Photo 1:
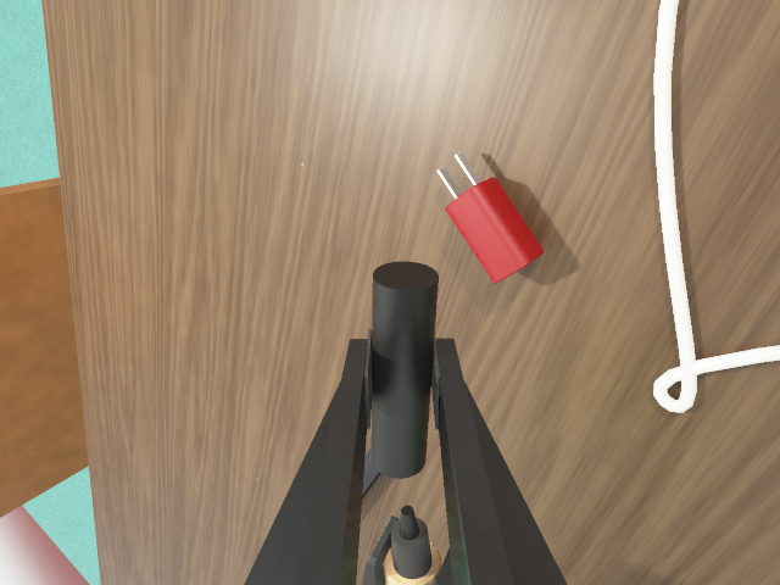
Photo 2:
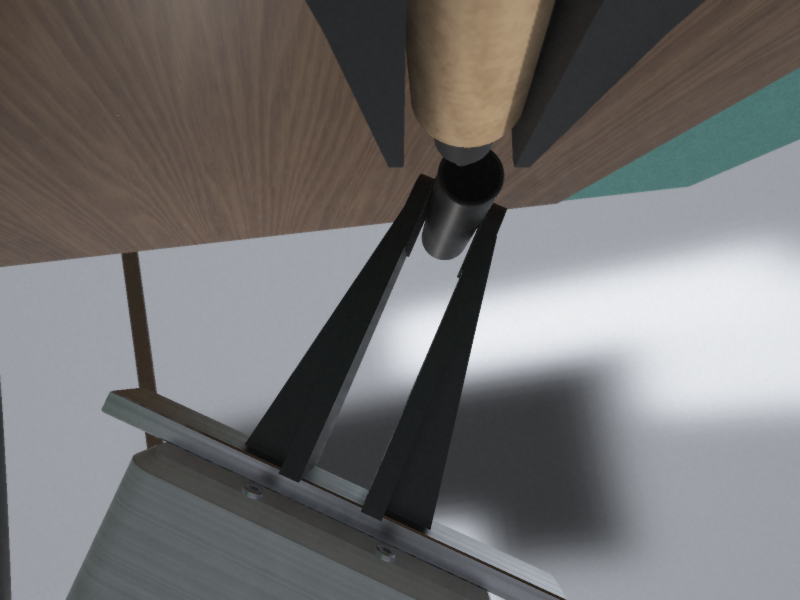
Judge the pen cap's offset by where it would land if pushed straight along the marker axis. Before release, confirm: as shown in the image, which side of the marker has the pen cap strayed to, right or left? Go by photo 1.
Left
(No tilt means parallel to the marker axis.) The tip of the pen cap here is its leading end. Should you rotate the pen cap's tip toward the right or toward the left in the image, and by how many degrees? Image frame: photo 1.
Toward the right, 6°
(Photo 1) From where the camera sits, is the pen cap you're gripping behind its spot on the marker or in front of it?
Behind
